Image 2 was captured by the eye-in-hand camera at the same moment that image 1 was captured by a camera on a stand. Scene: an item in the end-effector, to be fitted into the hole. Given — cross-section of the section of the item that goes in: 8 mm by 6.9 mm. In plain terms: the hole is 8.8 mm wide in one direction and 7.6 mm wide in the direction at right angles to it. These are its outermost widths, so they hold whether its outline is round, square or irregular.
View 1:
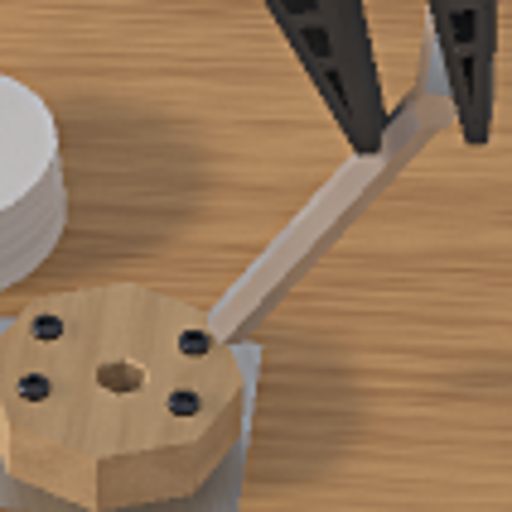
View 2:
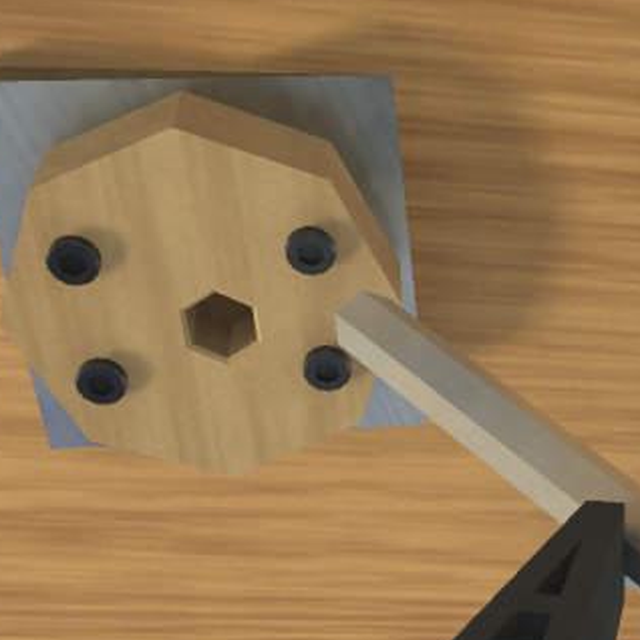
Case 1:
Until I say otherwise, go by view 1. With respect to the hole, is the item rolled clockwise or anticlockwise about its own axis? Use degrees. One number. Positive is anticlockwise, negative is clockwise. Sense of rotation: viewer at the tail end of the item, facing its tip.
-1
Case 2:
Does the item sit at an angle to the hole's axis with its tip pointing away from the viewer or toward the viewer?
Away
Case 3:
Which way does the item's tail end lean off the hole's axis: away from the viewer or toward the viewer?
Toward
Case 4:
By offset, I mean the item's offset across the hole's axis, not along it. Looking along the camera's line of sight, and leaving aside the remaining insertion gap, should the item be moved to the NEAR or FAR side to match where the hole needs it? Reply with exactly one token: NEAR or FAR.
NEAR
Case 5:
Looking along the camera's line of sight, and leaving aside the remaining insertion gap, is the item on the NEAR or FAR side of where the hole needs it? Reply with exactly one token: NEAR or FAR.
FAR
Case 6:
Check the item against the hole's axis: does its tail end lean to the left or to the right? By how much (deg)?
Right, 29°
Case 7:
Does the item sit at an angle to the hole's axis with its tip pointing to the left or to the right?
Left
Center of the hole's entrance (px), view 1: [121, 375]
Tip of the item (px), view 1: [223, 329]
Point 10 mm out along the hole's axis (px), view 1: [123, 333]
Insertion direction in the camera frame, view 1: [-0.07, 0.72, 0.69]
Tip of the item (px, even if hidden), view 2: [361, 319]
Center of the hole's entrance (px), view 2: [221, 327]
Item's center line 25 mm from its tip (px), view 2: [478, 410]
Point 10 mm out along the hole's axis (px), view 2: [215, 365]
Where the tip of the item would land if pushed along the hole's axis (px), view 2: [361, 286]
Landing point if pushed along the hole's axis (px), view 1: [220, 368]
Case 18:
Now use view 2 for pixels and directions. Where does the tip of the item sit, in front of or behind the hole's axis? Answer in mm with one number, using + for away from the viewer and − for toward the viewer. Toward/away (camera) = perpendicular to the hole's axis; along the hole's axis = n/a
-7.7
